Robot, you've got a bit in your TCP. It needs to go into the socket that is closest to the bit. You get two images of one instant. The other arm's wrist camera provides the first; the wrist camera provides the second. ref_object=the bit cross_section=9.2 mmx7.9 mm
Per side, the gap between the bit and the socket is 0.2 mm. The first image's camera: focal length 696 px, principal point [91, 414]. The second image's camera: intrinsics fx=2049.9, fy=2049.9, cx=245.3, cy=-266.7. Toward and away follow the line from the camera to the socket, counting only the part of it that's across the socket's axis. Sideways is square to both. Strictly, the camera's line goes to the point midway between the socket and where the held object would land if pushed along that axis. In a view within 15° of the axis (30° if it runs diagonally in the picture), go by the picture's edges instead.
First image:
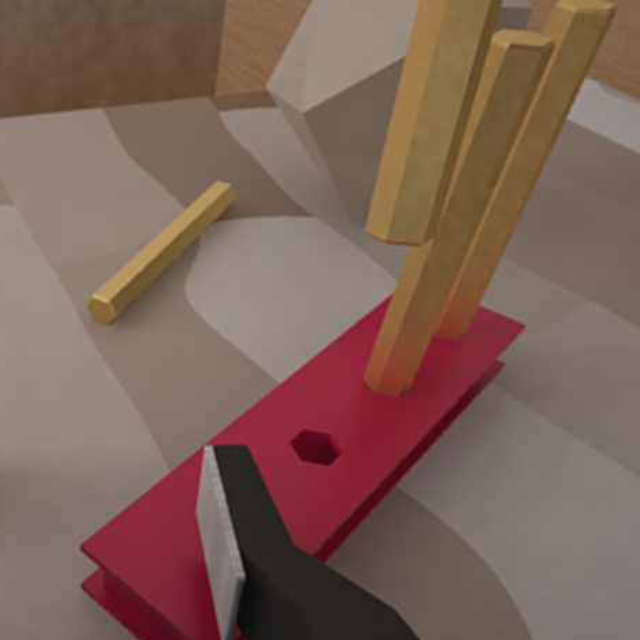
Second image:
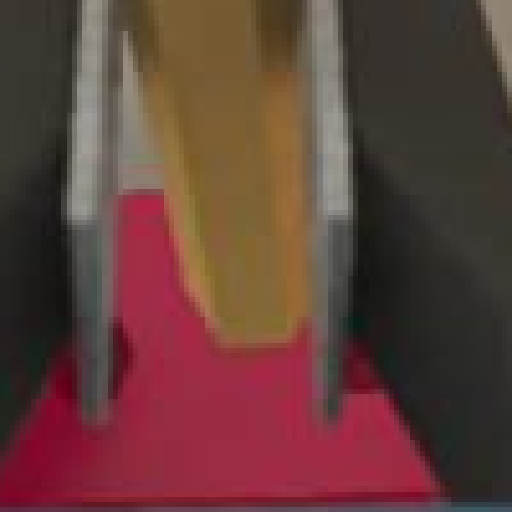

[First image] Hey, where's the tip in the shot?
[398, 238]
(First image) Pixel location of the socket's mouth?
[315, 447]
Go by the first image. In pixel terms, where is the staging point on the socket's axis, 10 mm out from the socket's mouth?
[329, 407]
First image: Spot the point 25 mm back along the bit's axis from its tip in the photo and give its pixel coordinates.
[452, 31]
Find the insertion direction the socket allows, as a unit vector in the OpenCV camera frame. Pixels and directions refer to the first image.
[0.00, 0.72, 0.69]
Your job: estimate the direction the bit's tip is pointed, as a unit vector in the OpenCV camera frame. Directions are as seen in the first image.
[-0.04, 0.87, 0.50]
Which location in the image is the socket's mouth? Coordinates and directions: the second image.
[371, 343]
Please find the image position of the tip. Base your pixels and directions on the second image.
[254, 288]
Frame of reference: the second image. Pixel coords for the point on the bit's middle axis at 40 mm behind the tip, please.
[219, 50]
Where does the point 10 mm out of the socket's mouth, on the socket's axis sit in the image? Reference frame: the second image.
[349, 327]
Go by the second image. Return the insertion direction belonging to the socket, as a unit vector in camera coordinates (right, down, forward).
[0.24, 0.40, 0.89]
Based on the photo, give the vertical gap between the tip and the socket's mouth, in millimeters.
43.1 mm
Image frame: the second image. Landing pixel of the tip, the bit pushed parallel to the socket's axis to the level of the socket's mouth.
[371, 365]
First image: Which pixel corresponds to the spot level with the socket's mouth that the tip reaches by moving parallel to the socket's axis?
[324, 453]
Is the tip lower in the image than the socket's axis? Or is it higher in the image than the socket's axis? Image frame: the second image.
lower
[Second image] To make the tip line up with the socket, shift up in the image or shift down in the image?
up
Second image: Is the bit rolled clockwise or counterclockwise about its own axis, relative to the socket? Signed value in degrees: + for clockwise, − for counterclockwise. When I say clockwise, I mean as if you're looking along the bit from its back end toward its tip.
-2
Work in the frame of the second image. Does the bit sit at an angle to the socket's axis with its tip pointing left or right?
left
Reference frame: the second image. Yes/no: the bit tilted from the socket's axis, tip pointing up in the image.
no
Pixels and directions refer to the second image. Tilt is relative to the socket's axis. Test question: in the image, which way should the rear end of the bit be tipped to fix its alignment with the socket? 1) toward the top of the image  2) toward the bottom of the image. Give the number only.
2
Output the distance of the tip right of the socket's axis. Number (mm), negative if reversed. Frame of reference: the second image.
-0.1
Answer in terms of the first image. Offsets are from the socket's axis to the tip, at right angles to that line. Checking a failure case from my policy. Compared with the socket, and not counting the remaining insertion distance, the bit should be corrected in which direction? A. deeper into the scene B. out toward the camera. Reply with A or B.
A
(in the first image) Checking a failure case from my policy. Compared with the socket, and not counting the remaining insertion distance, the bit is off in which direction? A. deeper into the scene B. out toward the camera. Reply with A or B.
B
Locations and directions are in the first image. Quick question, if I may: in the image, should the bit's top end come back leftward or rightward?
It should come back 4° rightward.
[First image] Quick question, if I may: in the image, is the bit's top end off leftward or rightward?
It is off 4° leftward.
